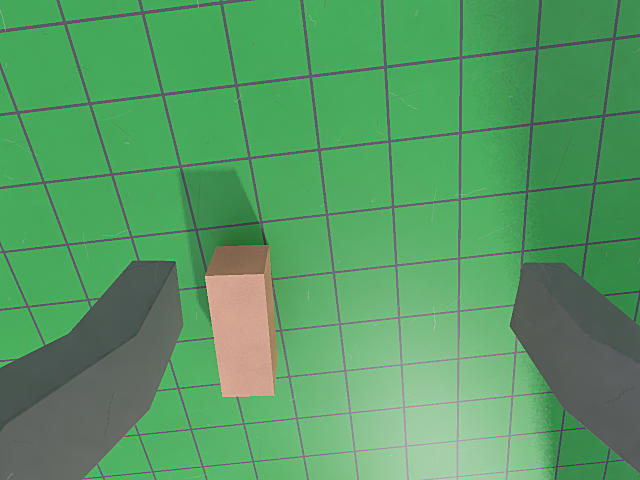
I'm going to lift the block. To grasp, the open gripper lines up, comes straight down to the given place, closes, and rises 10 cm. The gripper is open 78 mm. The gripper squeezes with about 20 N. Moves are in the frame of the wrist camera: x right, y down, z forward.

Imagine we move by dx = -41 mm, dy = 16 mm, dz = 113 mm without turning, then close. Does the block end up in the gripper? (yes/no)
yes

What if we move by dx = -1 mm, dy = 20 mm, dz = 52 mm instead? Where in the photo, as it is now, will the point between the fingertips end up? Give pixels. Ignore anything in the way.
(336, 337)

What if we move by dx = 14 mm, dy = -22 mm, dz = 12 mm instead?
(401, 202)

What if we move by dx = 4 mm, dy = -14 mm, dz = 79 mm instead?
(347, 238)

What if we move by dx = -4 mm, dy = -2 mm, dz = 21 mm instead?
(330, 281)

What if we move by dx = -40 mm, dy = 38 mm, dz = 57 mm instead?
(224, 384)

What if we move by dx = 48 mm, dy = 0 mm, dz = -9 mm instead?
(579, 300)

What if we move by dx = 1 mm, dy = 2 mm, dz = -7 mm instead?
(354, 308)

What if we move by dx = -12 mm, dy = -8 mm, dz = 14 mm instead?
(298, 256)
